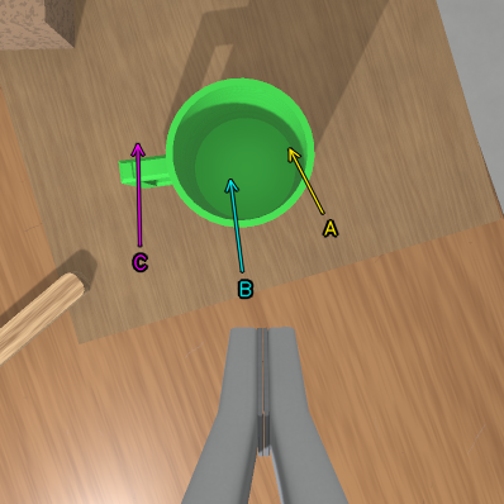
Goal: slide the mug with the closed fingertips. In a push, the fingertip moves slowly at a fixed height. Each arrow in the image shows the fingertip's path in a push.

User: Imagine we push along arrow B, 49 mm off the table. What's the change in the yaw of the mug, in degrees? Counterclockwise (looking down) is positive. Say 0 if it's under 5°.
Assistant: 0
